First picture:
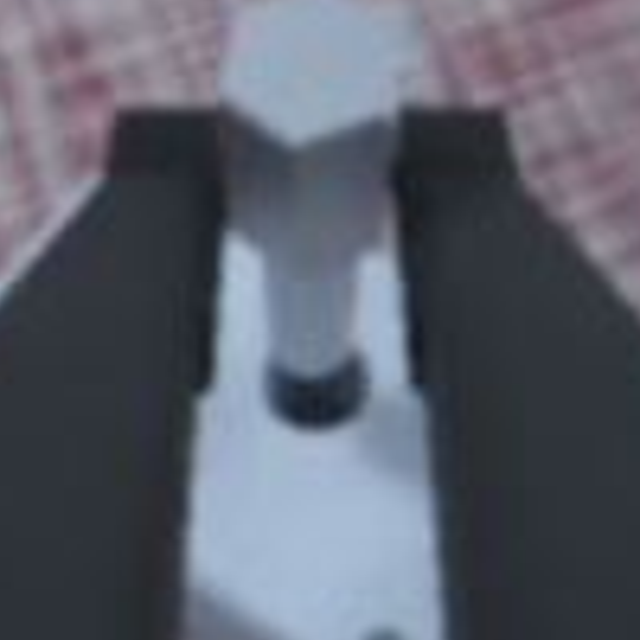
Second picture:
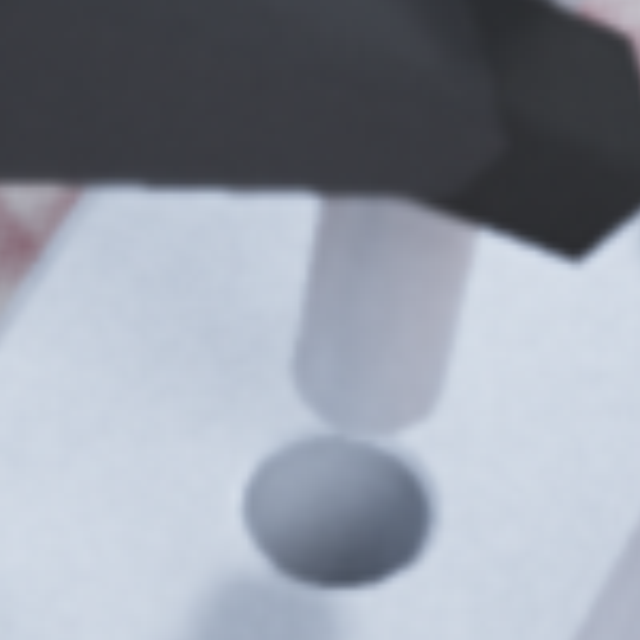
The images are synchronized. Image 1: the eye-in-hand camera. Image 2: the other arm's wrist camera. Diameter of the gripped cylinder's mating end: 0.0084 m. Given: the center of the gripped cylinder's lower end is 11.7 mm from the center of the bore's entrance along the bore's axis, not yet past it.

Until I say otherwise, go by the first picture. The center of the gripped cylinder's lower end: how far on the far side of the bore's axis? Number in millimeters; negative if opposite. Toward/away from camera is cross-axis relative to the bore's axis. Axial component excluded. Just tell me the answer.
0.5
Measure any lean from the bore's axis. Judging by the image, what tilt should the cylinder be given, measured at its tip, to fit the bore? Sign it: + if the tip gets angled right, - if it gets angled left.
2°
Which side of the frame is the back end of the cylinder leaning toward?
Right
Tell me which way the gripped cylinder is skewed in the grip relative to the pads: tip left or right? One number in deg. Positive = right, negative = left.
0
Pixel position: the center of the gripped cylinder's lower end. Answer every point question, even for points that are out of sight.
[310, 334]
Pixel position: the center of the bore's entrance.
[315, 380]
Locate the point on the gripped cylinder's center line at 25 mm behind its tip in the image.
[310, 227]
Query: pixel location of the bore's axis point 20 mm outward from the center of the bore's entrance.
[307, 307]
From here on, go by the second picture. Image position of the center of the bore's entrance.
[337, 504]
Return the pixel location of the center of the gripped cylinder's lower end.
[368, 373]
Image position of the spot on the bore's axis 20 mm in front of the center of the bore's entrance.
[376, 275]
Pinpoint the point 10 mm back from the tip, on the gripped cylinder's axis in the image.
[391, 257]
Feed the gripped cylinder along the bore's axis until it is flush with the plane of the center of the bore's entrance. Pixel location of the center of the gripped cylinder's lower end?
[345, 503]
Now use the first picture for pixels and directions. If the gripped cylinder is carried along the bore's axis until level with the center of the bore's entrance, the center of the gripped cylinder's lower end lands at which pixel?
[315, 375]
